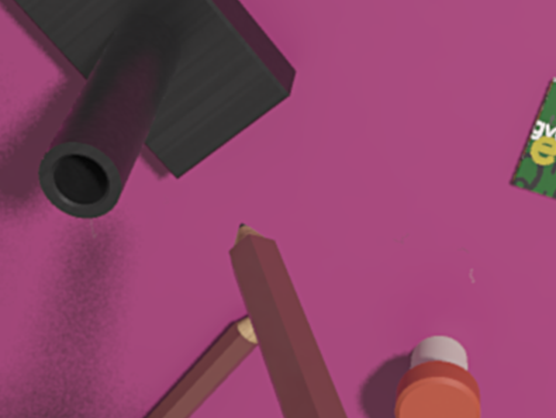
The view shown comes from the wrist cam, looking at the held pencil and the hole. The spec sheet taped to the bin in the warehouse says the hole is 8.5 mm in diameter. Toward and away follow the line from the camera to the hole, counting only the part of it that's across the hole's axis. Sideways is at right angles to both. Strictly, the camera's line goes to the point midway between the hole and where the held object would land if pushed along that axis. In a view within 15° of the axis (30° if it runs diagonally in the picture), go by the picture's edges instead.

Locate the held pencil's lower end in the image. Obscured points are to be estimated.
(242, 225)
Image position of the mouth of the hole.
(80, 181)
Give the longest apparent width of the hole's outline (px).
57 px
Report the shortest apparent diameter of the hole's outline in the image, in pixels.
47 px
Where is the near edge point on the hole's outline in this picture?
(88, 158)
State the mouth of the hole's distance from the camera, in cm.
22.9 cm
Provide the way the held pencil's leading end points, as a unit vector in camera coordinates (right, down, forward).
[-0.29, -0.61, 0.74]
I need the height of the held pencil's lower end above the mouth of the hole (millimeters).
24 mm
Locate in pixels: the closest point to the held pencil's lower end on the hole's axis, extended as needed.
(43, 253)
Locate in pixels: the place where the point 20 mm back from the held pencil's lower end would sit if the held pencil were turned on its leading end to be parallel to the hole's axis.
(222, 296)
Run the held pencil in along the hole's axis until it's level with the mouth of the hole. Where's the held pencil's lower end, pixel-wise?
(261, 154)
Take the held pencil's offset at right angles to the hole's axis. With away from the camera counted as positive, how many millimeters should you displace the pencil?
17 mm
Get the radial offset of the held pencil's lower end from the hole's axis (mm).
30 mm
